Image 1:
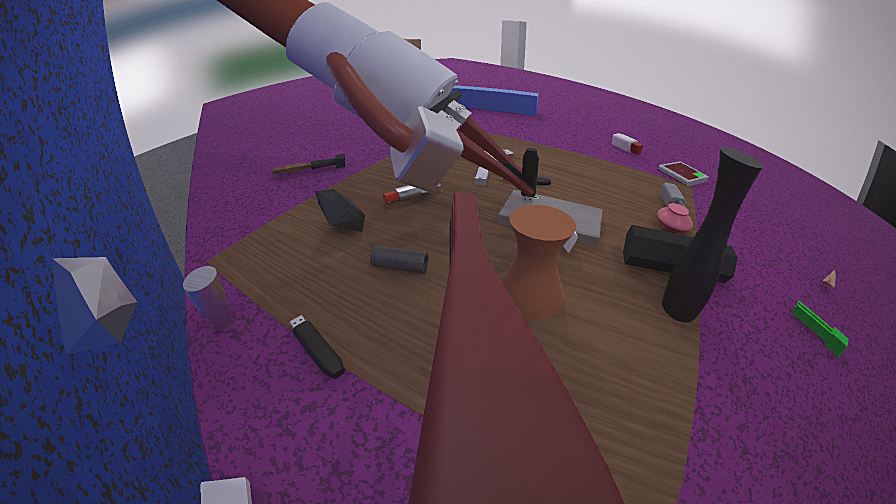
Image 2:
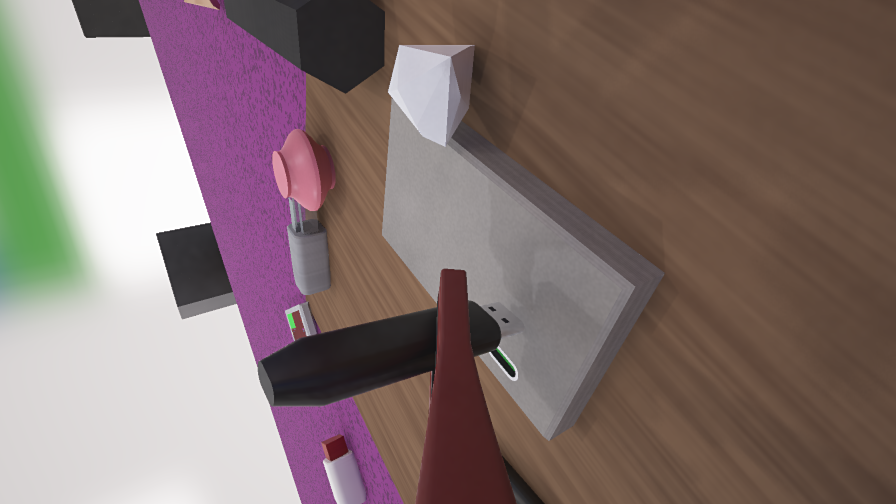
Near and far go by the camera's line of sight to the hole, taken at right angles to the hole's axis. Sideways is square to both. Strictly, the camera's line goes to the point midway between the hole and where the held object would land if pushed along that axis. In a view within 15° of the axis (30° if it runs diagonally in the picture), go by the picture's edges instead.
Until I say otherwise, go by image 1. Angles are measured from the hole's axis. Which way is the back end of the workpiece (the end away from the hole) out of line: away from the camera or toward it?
Toward it
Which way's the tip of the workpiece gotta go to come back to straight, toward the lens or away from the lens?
Toward
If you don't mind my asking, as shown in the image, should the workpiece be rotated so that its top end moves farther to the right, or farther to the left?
Its top end should move 2° farther to the right.
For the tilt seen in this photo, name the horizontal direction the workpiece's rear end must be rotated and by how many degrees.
Right, 2°
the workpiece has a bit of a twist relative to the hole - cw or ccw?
ccw
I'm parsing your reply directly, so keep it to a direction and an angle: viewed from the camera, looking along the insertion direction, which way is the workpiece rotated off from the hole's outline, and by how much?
counterclockwise 7°
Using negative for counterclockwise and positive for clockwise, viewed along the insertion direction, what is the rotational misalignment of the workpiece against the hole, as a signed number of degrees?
-7°
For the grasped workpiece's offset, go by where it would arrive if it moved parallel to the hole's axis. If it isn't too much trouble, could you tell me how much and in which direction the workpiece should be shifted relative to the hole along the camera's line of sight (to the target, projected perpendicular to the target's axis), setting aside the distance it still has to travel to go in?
14.6 mm away from the camera
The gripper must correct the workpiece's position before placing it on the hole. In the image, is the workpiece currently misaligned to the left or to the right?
To the left
